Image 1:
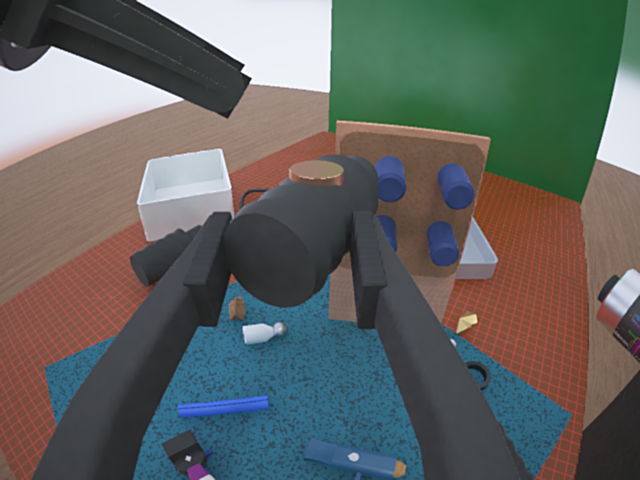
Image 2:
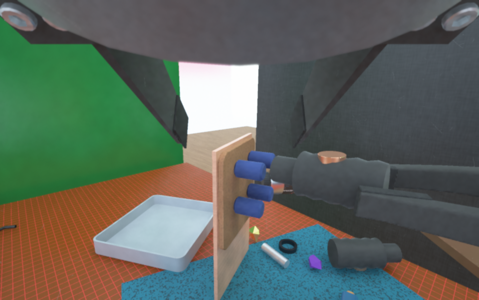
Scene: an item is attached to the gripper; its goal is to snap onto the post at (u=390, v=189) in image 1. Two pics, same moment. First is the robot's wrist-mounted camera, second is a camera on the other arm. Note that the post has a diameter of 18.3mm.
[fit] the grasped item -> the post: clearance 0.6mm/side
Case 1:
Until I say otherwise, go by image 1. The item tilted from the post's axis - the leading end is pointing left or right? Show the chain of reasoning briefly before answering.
Leading end at (356, 177)
50 mm back along its center line: (312, 219)
If it were straight, that would be at (347, 231)
The difference has a component of 36.0 px left
At about 2.63 px/mm, that's 36.0 / 2.63 = 13.7 mm
Its rear end leans asin(13.7 / 50) = 16° that way, so its leading end points right
=> right

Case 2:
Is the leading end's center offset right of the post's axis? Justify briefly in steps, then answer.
Leading end at (356, 177), post at (390, 189)
Gap along the axis ≈ 16.0 mm
Pushed straight on, it lands at (358, 165)
Its miss has a component of 32.9 px left
Scale that way ≈ 1.85 px/mm
Offset = 32.9 / 1.85 = 17.8 mm
=> no

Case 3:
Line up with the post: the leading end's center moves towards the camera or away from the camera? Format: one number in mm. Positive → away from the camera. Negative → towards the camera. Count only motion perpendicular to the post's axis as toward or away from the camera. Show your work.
Image 1: leading end at (356, 177), post at (390, 189)
Image 2: leading end at (276, 168), post at (264, 172)
Let g be the gap along the axis, d the offset away from image 1's camera, and s the offset to the right in image 1
s ≈ -17.8 mm
In image 1 it looks -6.4 mm out along the axis: 0.43 g + 0.9 d + 0.09 s = -6.4
In image 2 it looks 10.1 mm out along the axis: 0.97 g + 0.1 d + 0.23 s = 10.1
Solving: g = 16.0 mm, d = -13.0 mm
=> 13.0

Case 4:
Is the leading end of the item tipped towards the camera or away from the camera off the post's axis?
away

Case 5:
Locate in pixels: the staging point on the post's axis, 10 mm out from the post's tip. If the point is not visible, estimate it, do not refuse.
(390, 197)

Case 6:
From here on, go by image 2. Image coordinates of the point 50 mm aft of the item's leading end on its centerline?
(334, 179)

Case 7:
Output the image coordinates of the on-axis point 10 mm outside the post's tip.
(274, 173)

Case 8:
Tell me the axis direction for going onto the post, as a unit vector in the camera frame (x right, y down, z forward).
[-0.93, -0.11, 0.36]

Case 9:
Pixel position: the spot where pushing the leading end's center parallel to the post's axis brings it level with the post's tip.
(259, 166)
